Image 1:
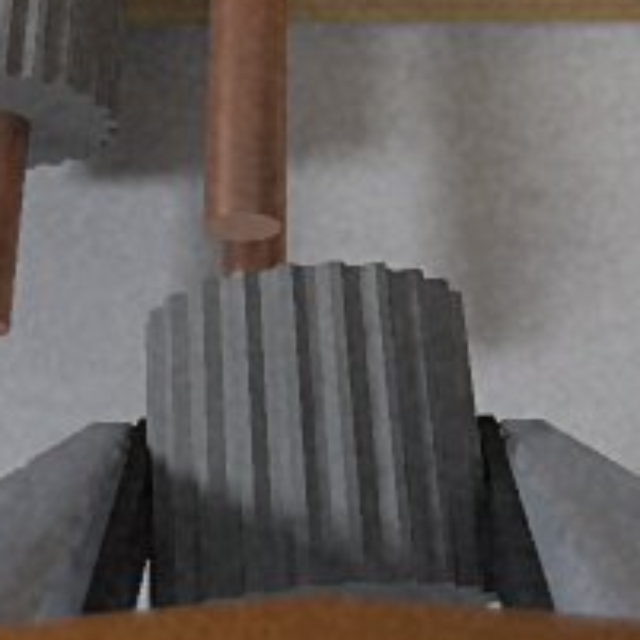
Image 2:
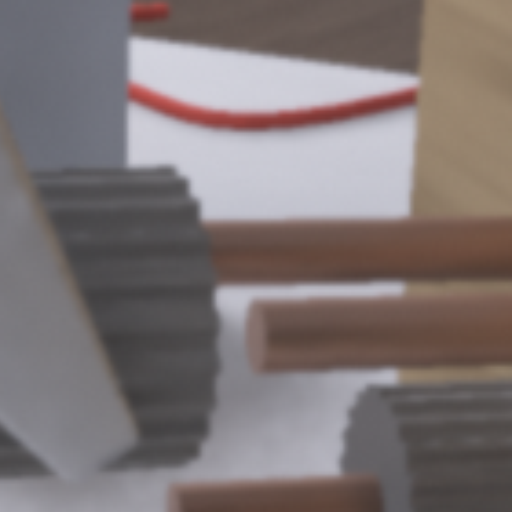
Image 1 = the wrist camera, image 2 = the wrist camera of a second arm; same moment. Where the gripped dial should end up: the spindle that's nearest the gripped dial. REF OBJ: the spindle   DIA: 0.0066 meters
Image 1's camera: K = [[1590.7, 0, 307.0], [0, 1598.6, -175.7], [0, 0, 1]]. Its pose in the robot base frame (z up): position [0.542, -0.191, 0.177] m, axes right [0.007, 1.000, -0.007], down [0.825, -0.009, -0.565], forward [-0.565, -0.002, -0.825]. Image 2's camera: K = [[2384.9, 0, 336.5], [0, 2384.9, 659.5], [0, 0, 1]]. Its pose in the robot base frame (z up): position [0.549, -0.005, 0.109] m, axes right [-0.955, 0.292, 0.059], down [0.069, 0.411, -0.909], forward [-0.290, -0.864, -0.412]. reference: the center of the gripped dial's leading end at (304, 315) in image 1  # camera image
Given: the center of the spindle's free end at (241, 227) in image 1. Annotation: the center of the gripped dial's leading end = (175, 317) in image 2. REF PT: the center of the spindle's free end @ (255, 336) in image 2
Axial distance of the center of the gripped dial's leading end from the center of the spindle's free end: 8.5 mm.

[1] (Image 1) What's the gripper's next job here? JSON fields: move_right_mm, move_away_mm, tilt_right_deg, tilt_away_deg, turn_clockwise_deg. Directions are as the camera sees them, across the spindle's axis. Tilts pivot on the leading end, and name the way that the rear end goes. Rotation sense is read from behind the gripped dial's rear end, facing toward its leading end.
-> {"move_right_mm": -5.1, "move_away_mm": 3.7, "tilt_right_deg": -4, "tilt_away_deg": 0, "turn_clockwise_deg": 0}
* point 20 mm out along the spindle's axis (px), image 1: (237, 482)
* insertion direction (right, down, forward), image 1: [-0.01, -0.83, 0.56]
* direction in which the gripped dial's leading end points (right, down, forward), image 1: [-0.07, -0.82, 0.56]
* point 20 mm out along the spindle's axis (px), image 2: (26, 343)
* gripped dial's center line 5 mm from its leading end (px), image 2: (116, 319)
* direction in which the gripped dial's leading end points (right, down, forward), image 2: [0.93, -0.09, 0.34]
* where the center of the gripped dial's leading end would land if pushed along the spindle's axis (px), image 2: (273, 314)
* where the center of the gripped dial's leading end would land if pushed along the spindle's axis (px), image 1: (304, 211)

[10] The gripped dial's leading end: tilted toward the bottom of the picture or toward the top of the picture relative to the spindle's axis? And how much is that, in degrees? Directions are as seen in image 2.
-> 1 degree up

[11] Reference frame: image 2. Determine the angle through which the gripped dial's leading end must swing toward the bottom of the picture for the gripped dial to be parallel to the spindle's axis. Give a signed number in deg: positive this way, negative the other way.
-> 1
